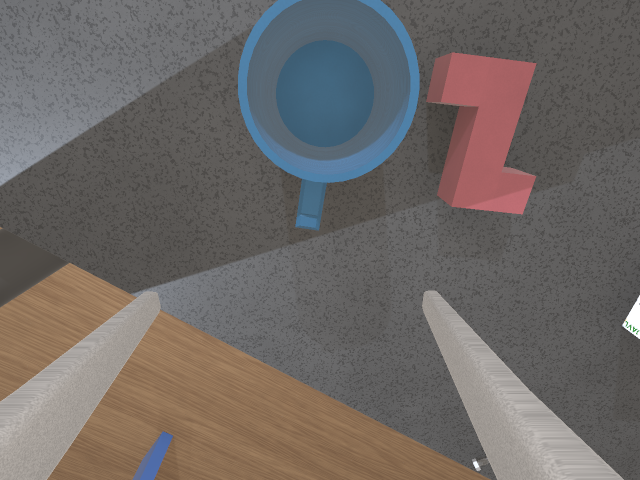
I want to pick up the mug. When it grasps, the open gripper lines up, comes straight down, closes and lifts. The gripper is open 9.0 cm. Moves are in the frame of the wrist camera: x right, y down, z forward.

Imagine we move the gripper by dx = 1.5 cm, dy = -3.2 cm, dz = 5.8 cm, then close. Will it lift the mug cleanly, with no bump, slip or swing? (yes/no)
yes
